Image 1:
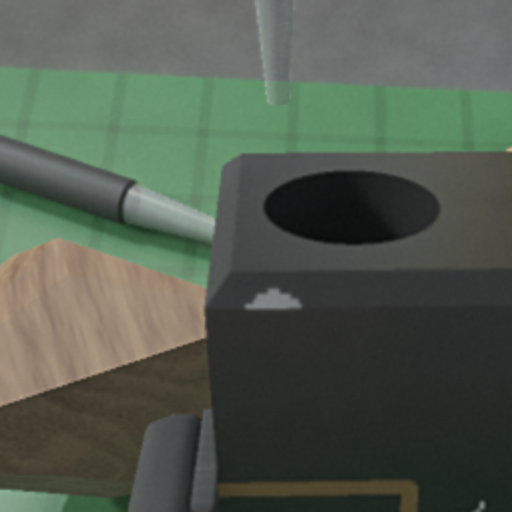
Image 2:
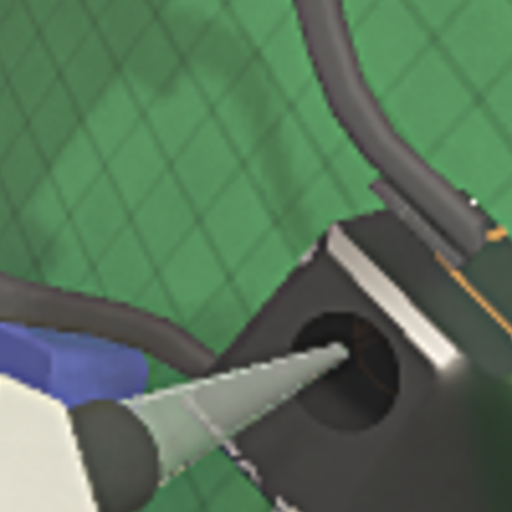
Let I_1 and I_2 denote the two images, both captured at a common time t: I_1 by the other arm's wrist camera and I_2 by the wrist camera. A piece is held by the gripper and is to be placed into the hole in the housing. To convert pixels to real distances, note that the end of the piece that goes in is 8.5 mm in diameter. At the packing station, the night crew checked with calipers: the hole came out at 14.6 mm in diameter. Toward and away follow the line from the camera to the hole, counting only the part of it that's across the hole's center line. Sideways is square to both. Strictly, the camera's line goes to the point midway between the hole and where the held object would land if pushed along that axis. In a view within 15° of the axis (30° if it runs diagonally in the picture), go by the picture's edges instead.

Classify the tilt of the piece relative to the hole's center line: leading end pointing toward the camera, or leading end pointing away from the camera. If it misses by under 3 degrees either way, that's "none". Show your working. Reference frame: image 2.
If it were straight, the piece would be seen about 28° from end-on
It's seen about 28° from end-on
Its tail end leans 28 - 28 = 0°
Answer: none
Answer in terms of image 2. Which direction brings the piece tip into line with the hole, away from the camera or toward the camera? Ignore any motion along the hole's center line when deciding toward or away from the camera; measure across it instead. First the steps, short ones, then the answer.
Image 2: leading end at x=339, y=352, hole at x=343, y=372
Image 1: leading end at x=278, y=101, hole at x=351, y=205
Let g be the gap along the axis, d the offset away from image 2's camera, and s the offset downward in image 2
s ≈ -2.2 mm
In image 2 it looks -0.6 mm out along the axis: 0.48 g + 0.88 d + 0.01 s = -0.6
In image 1 it looks 7.6 mm out along the axis: 0.91 g - 0.12 d + 0.39 s = 7.6
Solving: g = 8.6 mm, d = -5.3 mm
Answer: Away
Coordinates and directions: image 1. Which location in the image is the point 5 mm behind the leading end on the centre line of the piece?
x=276, y=34
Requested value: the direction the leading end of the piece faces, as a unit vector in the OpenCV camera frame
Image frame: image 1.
[-0.01, 0.79, 0.61]
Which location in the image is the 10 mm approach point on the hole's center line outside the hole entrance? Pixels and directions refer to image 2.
x=304, y=391
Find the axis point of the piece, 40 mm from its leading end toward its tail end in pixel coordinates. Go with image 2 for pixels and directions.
x=134, y=446
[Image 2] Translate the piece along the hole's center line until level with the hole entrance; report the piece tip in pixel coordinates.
x=371, y=337
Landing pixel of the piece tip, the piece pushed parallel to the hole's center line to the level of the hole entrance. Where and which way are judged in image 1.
x=281, y=207
